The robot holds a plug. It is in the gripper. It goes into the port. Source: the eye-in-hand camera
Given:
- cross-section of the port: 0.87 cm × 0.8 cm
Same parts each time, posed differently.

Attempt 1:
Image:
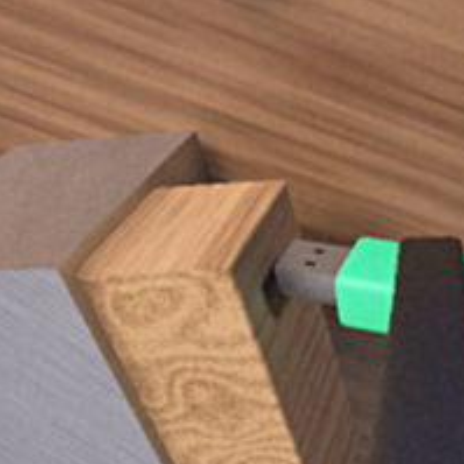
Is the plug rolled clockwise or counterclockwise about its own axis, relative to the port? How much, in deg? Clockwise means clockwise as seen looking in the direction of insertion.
Counterclockwise, 1.5°
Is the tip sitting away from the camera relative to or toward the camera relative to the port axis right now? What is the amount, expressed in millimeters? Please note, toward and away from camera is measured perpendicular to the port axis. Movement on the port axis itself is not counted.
0 mm

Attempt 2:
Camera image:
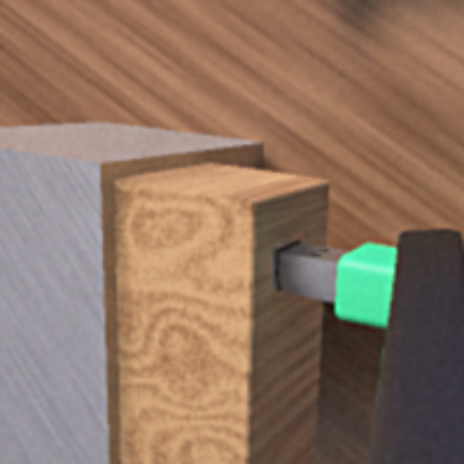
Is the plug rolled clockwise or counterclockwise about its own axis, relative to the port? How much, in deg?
0.0°
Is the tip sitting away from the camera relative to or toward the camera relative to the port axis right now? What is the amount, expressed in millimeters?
0 mm

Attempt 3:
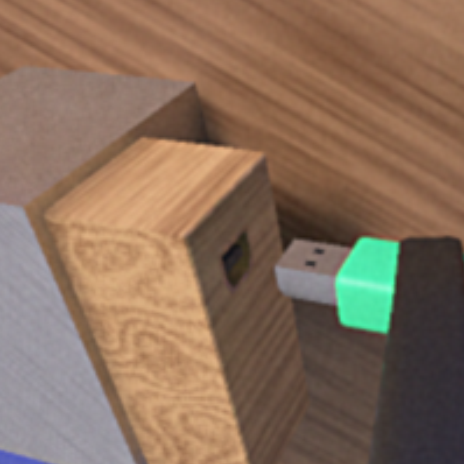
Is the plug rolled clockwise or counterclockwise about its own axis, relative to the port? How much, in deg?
0.0°
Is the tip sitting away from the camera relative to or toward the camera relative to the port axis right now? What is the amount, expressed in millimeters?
0 mm

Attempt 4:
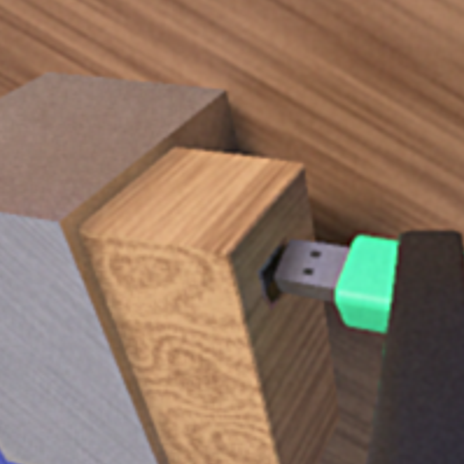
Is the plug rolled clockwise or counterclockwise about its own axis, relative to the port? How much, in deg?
Counterclockwise, 20.2°
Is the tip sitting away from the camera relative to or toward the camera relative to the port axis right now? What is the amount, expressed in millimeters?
Away, 2 mm

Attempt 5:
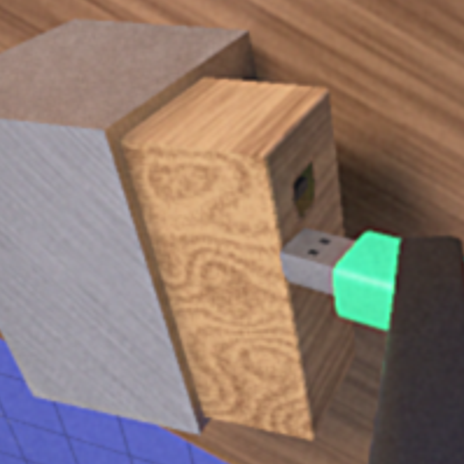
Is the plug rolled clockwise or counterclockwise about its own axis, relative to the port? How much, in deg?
Counterclockwise, 0.8°
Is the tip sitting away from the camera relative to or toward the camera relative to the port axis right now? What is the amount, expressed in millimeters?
Toward, 3 mm

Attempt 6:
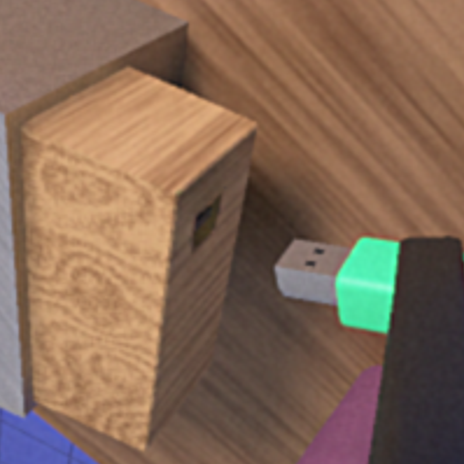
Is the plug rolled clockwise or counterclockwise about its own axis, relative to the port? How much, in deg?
Counterclockwise, 3.3°
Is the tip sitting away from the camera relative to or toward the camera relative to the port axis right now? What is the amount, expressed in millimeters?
Toward, 1 mm

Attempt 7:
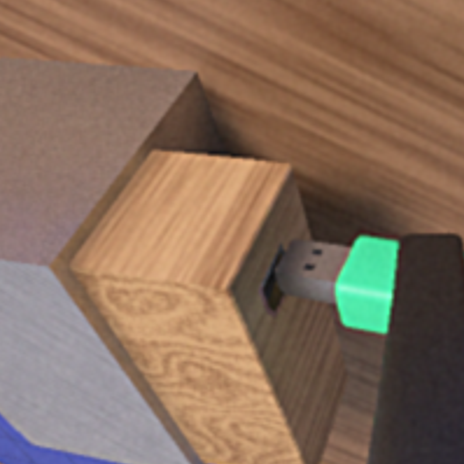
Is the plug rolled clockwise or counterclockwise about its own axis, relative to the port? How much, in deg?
Clockwise, 1.9°
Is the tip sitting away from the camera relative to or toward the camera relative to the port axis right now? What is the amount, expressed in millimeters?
Away, 3 mm

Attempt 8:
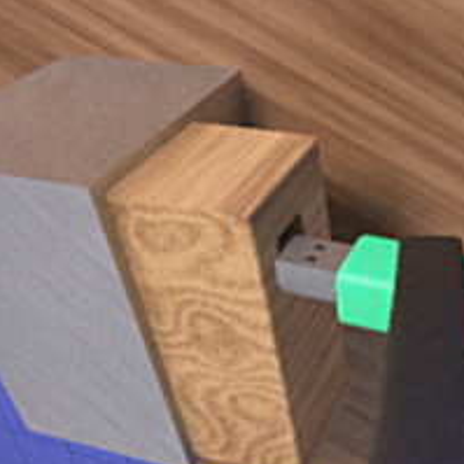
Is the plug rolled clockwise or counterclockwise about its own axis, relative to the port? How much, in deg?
Clockwise, 2.0°
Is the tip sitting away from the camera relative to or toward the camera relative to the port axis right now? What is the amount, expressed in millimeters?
Toward, 5 mm
